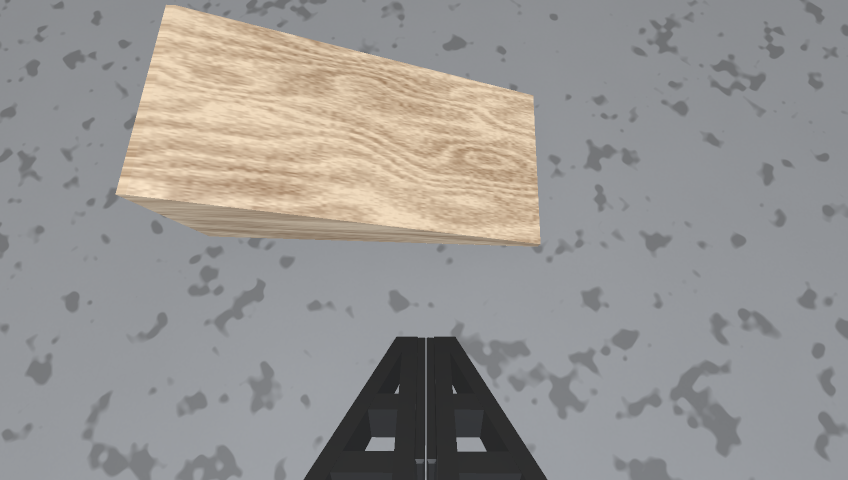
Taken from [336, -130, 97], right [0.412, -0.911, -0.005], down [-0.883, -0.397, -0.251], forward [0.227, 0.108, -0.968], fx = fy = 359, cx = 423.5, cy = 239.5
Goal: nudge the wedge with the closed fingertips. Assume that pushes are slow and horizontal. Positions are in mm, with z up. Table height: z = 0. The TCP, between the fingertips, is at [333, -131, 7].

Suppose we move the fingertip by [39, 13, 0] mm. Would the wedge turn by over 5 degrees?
Yes

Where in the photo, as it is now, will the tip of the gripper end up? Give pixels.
[442, 191]

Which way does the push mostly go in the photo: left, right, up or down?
up

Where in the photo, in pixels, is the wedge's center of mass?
[325, 146]

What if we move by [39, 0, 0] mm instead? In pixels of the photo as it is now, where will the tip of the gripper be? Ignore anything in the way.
[485, 211]

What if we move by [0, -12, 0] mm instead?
[470, 369]
